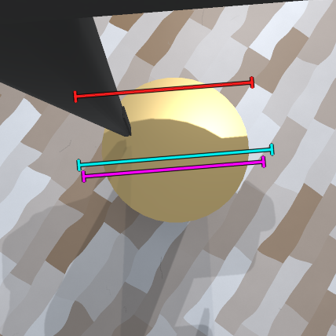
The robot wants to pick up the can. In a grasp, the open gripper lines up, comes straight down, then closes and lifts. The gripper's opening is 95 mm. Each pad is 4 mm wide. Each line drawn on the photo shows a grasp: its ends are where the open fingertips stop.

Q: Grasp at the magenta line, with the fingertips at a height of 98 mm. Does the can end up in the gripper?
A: Yes.
